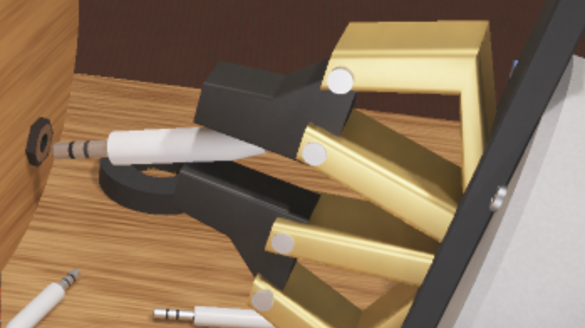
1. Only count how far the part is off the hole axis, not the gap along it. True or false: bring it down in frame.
False
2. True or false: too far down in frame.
True
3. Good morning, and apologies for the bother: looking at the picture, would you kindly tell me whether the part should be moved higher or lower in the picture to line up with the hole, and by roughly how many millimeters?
Higher, by 1 mm
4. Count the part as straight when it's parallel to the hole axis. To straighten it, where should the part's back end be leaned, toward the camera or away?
It should be leaned away from the camera.
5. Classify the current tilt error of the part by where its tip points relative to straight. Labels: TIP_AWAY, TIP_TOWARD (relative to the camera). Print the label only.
TIP_AWAY
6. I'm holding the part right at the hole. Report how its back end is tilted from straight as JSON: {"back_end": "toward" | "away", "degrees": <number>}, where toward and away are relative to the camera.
{"back_end": "toward", "degrees": 10}
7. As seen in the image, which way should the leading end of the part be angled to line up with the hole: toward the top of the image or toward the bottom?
top
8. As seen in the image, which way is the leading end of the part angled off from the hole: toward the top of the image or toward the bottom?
bottom
